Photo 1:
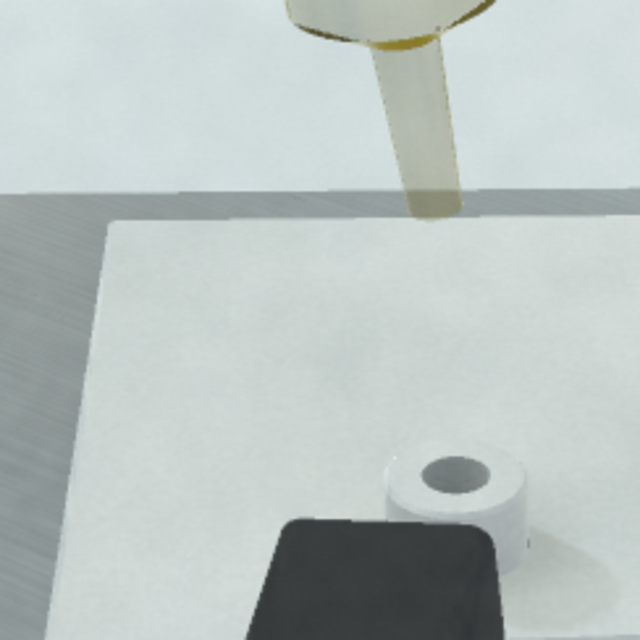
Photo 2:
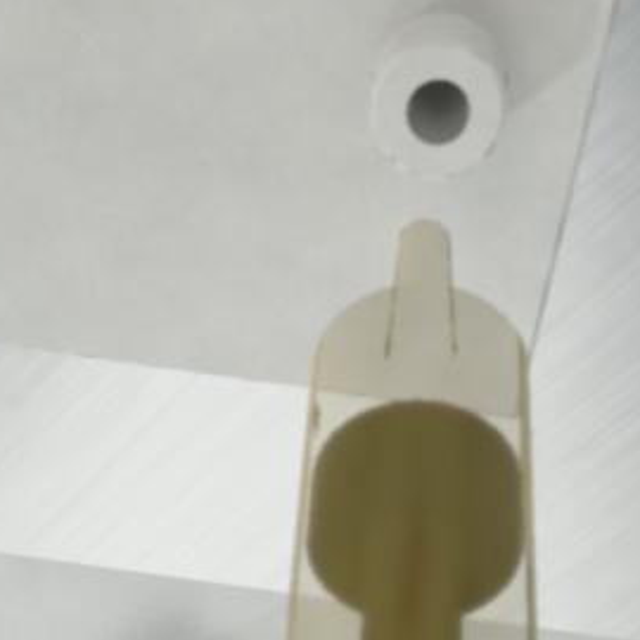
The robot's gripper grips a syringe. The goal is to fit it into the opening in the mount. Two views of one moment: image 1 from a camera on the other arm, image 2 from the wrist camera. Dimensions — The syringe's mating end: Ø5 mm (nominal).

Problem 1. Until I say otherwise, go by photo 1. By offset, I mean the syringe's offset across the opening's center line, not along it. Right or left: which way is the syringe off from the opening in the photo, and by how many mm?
Left, 1.0 mm
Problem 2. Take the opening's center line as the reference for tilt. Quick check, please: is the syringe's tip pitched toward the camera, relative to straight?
No
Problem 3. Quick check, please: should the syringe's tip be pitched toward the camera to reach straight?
Yes
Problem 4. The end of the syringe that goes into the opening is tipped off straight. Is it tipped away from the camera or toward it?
away
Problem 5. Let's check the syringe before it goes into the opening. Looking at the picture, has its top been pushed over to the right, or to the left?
Left
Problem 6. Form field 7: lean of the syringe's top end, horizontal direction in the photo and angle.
Left, 8°
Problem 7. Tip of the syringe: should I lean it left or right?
Left.
